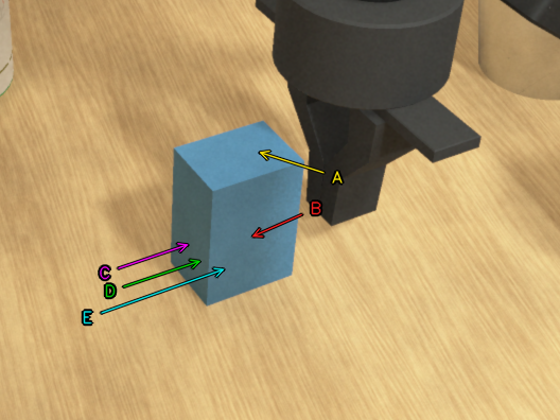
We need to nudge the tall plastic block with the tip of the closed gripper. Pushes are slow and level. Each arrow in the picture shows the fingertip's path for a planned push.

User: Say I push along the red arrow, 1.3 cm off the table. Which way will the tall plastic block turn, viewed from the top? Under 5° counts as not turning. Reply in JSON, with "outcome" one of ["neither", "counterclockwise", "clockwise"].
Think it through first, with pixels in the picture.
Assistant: The push goes from [301, 214] to [253, 236].
In the picture, it goes mostly left.
The center of mass is at [234, 213]. Projected to the push's height, it's at [232, 245].
The push's line passes through the center of mass.
Pushing left, through the center of mass, slides it with almost no turn.
Answer: {"outcome": "neither"}
